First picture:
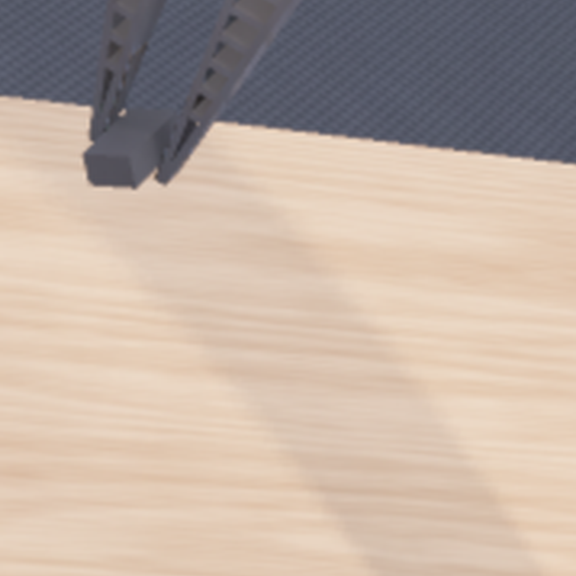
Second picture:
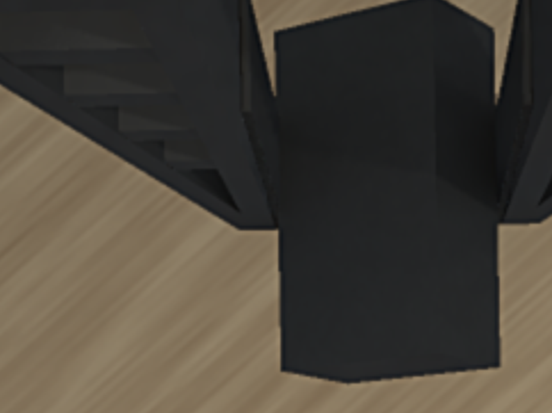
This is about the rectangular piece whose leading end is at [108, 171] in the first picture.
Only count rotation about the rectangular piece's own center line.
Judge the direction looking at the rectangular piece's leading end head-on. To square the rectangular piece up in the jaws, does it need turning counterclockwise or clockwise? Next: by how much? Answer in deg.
clockwise, 31.8°

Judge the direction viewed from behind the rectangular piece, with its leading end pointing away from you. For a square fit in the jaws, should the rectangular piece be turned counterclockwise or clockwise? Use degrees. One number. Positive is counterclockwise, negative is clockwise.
31.8

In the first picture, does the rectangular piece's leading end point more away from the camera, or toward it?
toward

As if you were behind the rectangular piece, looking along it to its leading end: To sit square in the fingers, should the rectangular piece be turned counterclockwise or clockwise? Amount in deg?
counterclockwise, 31.8°
